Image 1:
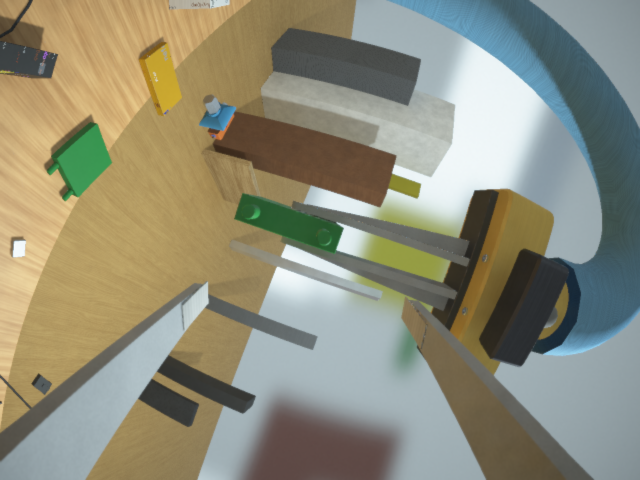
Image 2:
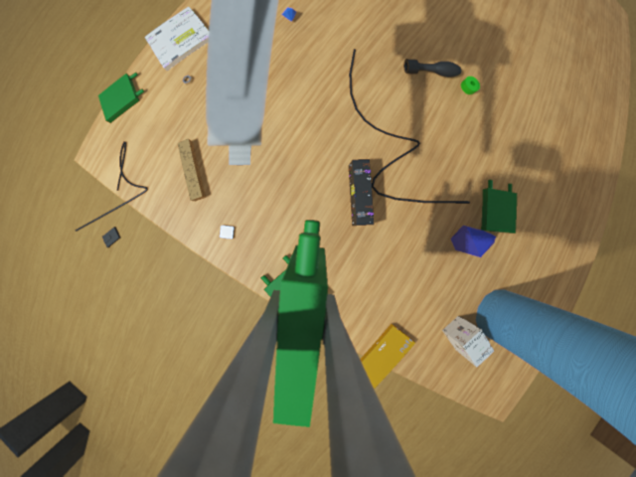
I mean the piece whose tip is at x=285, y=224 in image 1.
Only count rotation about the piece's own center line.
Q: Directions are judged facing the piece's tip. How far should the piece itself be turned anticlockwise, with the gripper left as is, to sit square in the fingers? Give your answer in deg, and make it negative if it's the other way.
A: +1
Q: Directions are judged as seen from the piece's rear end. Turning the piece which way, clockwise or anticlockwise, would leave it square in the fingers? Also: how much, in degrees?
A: 1° clockwise
